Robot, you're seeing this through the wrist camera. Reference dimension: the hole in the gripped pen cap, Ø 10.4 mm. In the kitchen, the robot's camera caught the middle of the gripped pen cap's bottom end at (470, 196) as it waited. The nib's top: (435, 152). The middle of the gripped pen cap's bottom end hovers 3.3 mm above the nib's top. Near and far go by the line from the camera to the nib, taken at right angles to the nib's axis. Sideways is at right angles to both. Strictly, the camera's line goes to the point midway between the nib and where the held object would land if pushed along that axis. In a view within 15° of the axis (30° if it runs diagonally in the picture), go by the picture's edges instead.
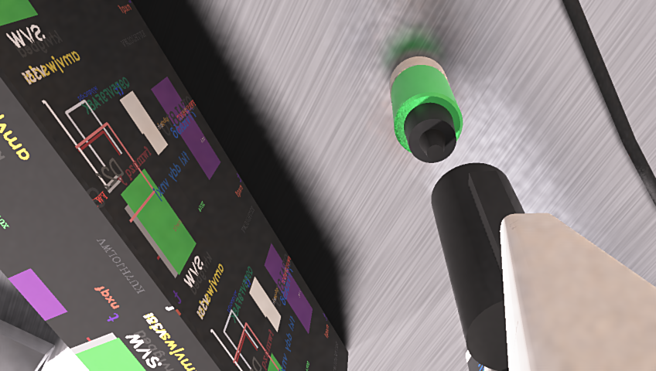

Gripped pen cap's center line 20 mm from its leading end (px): (498, 272)
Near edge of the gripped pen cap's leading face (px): (461, 163)
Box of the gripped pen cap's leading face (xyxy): [430, 161, 510, 227]
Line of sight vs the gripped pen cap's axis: 36 degrees
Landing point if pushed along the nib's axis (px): (467, 187)
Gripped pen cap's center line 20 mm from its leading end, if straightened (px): (492, 260)

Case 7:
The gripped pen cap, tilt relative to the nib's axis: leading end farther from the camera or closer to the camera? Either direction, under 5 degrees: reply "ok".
Closer

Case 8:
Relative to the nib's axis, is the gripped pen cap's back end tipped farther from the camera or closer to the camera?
Farther

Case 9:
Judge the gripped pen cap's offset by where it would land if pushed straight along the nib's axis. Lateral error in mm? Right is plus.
4 mm

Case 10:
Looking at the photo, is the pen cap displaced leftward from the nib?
No

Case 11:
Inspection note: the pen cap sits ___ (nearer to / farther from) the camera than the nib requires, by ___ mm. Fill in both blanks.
Farther from, 8 mm

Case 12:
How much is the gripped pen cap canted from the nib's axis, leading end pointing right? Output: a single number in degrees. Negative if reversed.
-1
